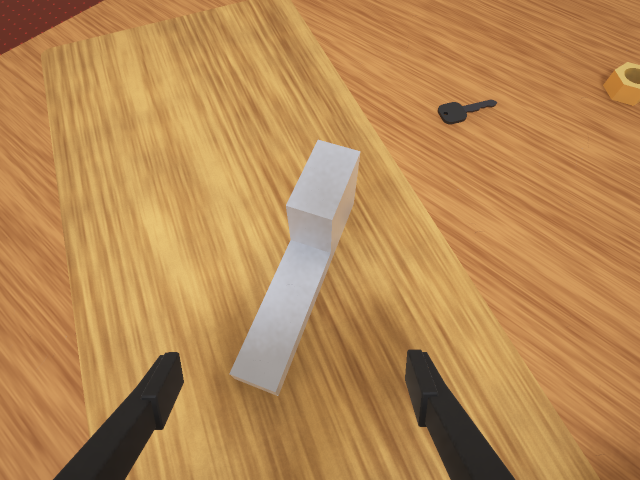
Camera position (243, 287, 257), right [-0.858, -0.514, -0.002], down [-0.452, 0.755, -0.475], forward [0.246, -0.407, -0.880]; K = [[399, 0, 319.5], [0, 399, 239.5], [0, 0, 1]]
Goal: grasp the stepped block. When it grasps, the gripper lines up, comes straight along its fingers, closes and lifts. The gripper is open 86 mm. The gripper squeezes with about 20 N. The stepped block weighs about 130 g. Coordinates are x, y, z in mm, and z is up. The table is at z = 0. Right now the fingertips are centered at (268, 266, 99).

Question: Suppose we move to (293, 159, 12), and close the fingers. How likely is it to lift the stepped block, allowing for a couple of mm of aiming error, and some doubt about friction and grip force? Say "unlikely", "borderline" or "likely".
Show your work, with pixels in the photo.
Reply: Open fingertips: (292, 237) and (414, 235)
Their height above the table: 12 mm
Way in: a finger hits the stepped block at (284, 256).
Answer: unlikely

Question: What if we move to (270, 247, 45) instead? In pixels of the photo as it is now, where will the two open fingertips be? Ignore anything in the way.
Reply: (234, 351) and (398, 349)

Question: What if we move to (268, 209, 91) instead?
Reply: (268, 259) and (456, 257)

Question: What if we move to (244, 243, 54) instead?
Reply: (277, 368) and (452, 366)

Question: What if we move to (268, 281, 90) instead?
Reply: (163, 405) and (385, 403)
